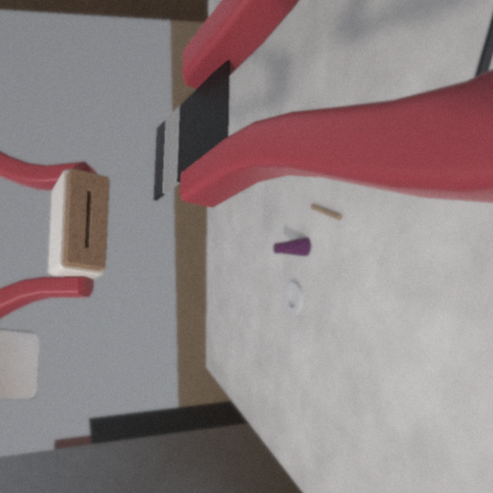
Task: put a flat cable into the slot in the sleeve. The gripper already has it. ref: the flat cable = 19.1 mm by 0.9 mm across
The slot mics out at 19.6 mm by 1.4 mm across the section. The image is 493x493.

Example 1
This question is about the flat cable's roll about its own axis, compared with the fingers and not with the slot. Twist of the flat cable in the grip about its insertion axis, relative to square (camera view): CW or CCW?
CW
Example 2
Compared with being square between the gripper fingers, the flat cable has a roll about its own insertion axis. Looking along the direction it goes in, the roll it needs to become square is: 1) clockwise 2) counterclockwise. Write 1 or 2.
2
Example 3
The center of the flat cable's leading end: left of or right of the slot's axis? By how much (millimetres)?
Right, 3 mm
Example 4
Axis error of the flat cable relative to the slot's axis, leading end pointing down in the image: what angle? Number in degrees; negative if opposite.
7
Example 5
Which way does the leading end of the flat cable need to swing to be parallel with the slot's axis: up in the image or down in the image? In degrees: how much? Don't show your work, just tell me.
Up, 7°
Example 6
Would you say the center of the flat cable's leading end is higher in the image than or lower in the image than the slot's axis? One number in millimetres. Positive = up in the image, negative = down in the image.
0
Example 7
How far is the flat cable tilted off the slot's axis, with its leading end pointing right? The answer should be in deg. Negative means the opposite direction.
-8
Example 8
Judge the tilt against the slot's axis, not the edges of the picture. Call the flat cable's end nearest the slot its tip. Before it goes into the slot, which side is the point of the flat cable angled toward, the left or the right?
It's angled toward the left.
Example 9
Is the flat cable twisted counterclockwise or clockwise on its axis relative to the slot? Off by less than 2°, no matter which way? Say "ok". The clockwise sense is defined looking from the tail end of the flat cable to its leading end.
Clockwise
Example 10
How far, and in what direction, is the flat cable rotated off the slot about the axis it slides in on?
4 degrees clockwise
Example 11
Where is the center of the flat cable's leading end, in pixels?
(156, 164)
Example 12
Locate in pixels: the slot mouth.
(88, 218)
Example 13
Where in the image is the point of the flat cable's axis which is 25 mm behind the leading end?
(222, 105)
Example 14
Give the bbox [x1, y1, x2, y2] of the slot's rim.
[85, 189, 91, 247]
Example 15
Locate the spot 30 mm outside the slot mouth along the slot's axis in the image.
(117, 188)
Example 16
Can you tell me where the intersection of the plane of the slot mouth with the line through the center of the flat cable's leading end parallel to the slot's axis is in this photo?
(98, 220)
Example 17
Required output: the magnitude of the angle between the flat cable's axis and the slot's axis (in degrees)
11°
